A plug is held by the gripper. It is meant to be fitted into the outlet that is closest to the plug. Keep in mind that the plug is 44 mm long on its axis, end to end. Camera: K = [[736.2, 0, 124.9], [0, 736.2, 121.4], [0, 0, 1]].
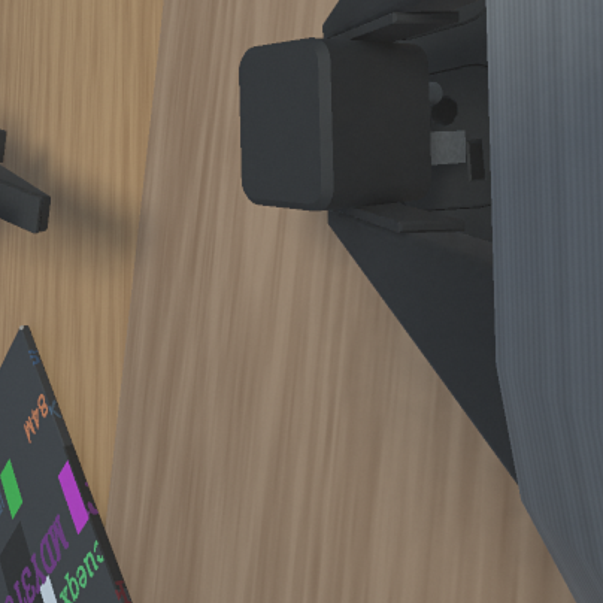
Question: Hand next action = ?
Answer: Swing the plug's tail end 8.1° up in the image, pivoting on its leading end. Twist it 7.8° counterclockwise, as seen from its tail end. Shift the plug 3.1 mm down in the image and 1.5 mm closer to the camera. Then guide it straight in.

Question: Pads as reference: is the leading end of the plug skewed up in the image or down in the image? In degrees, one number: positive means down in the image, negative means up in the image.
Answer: 0.0

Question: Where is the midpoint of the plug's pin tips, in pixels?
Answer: (434, 121)

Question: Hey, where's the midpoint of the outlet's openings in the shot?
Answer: (444, 139)

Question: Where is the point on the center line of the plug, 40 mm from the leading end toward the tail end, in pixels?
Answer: (293, 124)

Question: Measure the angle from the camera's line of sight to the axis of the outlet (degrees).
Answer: 34.0°

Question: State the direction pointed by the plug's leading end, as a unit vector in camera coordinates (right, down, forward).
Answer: [0.85, -0.01, 0.52]

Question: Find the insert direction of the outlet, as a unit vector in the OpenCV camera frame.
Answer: [0.83, 0.12, 0.54]

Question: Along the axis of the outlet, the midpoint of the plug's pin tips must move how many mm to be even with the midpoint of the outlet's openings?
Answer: 2.4 mm

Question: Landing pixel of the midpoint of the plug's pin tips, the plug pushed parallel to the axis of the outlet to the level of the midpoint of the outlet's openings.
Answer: (441, 123)
